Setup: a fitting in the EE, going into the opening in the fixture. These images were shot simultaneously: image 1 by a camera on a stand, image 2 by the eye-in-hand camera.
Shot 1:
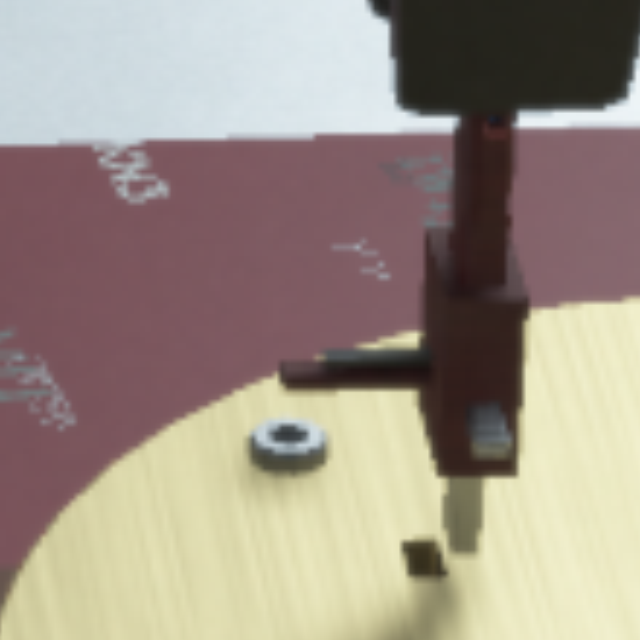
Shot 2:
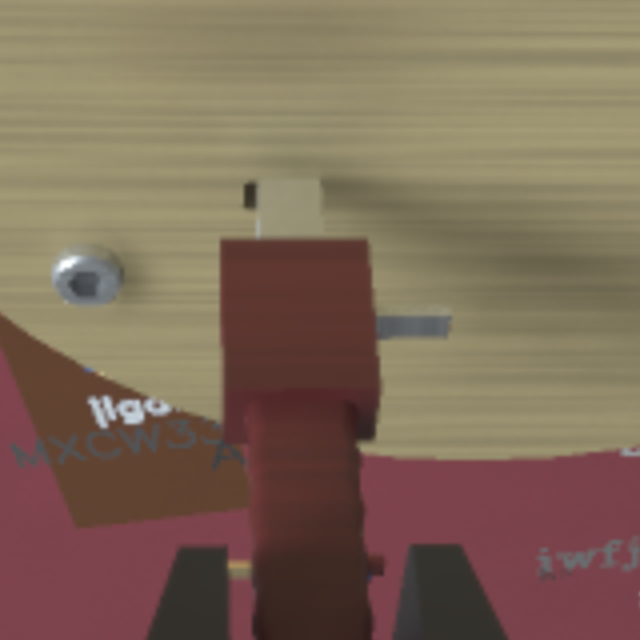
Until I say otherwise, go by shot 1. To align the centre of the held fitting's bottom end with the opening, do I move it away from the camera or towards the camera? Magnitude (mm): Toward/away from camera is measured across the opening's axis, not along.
away, 0.1 mm
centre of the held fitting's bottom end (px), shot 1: (460, 539)
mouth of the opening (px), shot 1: (423, 559)
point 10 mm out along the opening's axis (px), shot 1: (432, 410)
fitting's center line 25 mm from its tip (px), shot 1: (483, 162)
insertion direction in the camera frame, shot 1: [0.05, 0.84, 0.54]
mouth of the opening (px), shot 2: (278, 196)
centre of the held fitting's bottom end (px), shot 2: (288, 188)
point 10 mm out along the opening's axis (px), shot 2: (284, 311)
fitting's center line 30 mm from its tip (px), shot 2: (310, 582)
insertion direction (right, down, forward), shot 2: [-0.02, -0.85, 0.53]
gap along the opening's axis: 1.5 mm
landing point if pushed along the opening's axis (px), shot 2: (287, 171)
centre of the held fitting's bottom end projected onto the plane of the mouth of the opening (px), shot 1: (459, 562)

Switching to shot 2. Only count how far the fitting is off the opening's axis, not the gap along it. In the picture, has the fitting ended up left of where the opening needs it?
No
